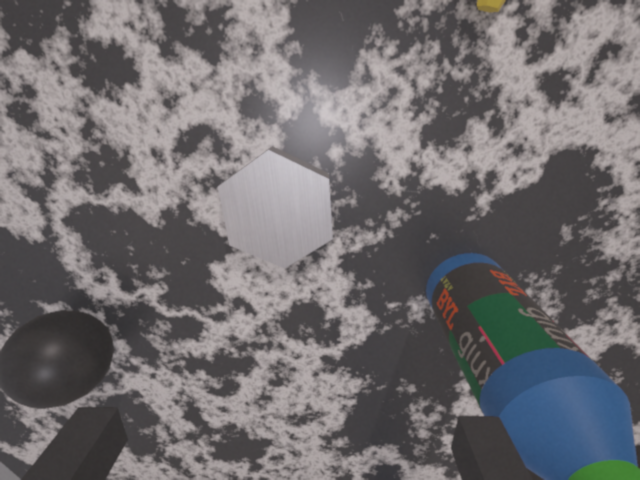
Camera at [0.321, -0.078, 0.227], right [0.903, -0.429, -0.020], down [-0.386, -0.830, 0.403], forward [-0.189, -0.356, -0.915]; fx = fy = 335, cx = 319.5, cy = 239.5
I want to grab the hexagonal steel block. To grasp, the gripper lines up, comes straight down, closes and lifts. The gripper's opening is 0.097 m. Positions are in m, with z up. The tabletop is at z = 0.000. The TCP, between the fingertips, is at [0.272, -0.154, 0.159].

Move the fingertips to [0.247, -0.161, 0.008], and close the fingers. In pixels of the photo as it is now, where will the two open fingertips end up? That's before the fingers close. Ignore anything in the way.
[217, 251] and [350, 253]

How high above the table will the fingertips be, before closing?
0.008 m

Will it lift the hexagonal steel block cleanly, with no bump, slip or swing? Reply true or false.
false

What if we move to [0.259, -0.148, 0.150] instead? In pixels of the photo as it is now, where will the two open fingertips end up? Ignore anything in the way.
[94, 395] and [395, 402]

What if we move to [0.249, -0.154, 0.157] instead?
[67, 438] and [376, 446]
